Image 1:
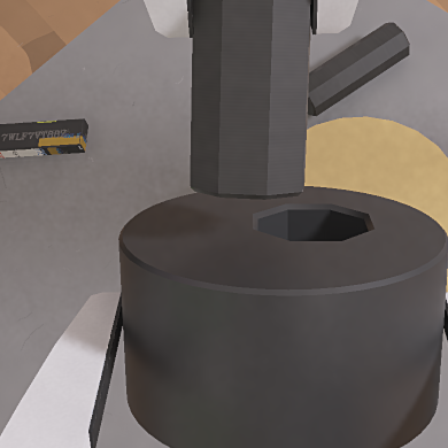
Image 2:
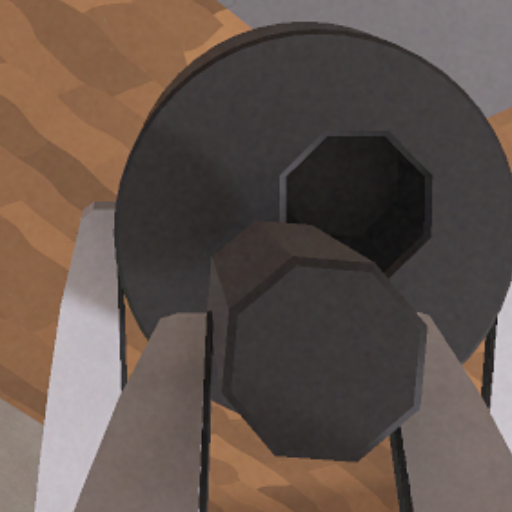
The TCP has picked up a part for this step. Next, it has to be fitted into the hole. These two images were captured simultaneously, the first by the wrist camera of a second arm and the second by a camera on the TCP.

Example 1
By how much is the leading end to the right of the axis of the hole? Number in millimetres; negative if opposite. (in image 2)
-12.8
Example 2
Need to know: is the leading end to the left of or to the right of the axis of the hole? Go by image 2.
left
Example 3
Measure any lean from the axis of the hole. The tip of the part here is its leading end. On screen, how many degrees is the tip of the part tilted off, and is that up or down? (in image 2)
7°, down
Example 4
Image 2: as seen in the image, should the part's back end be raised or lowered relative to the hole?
it should be lowered.
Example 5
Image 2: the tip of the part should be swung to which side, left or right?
right
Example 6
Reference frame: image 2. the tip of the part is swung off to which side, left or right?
left
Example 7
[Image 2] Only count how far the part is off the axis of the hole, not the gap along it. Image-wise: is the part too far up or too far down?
Too far down
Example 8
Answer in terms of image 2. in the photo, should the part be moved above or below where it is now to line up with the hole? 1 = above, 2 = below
1
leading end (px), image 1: (248, 190)
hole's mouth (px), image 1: (312, 221)
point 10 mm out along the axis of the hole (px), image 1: (313, 173)
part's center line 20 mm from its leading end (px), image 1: (251, 81)
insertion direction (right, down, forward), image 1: [0.00, 0.96, 0.29]
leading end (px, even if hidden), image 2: (277, 290)
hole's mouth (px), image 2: (355, 206)
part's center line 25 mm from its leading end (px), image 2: (291, 310)
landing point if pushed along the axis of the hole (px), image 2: (274, 275)
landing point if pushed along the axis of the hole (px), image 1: (248, 239)
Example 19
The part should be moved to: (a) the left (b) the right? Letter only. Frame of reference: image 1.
b
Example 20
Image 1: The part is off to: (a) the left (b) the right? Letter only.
a
